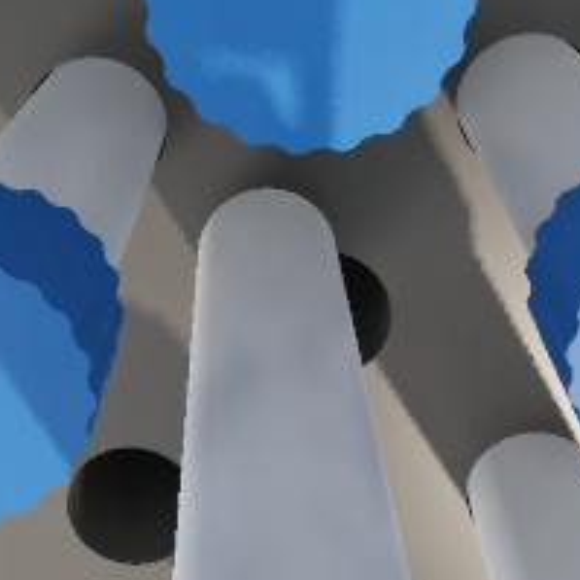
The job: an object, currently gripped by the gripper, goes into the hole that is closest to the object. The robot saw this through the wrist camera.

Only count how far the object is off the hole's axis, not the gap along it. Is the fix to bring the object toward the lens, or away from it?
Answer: Away from the lens, 11.1 mm.
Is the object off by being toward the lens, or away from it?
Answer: Toward the lens, 11.1 mm.
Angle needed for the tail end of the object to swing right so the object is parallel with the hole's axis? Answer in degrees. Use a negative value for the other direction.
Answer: -3
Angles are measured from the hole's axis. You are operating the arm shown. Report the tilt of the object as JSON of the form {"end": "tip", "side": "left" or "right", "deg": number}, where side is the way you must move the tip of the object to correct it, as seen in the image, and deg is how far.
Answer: {"end": "tip", "side": "right", "deg": 3}
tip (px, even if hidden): [267, 250]
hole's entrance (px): [321, 315]
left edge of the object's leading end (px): [205, 251]
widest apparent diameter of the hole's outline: 140 px
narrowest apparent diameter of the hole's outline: 128 px
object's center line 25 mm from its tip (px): [273, 337]
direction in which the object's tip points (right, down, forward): [-0.01, -0.21, 0.98]
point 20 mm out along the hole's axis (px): [326, 390]
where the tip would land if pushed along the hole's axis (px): [267, 244]
